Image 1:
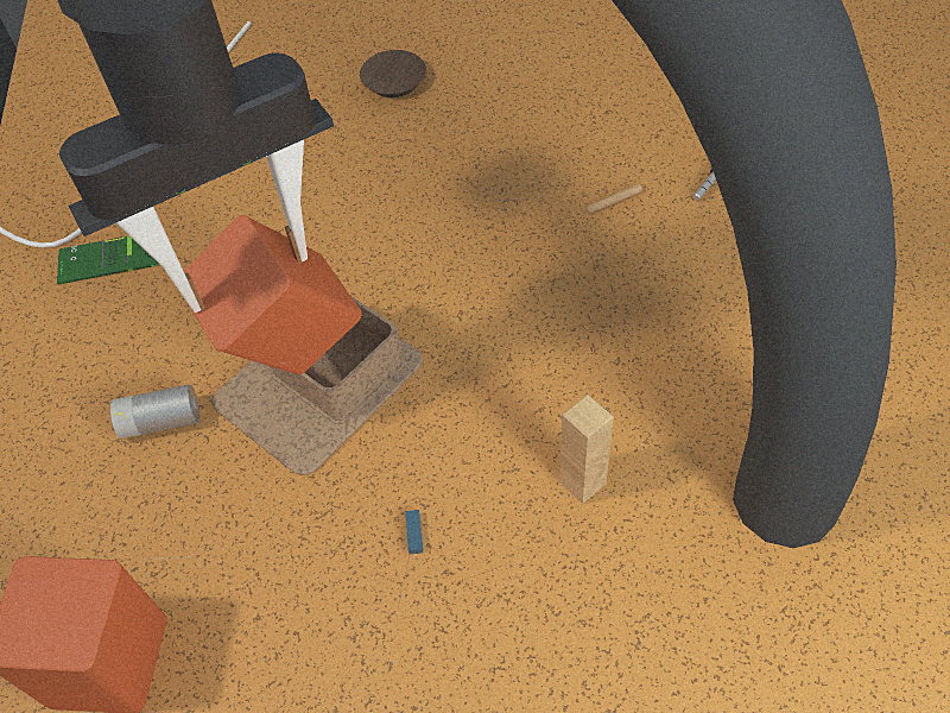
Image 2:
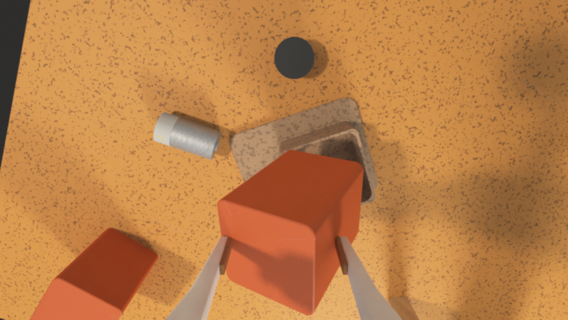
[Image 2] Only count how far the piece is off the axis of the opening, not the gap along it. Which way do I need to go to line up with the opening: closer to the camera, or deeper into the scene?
Deeper into the scene.
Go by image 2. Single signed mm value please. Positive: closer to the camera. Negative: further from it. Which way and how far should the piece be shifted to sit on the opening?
-3
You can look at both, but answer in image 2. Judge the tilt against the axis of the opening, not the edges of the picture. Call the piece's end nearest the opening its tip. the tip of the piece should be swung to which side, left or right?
left
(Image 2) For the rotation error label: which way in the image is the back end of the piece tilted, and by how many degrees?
Left, 30°
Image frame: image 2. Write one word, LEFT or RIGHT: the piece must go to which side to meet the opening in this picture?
RIGHT
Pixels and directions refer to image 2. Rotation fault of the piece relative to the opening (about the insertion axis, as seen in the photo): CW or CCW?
CW
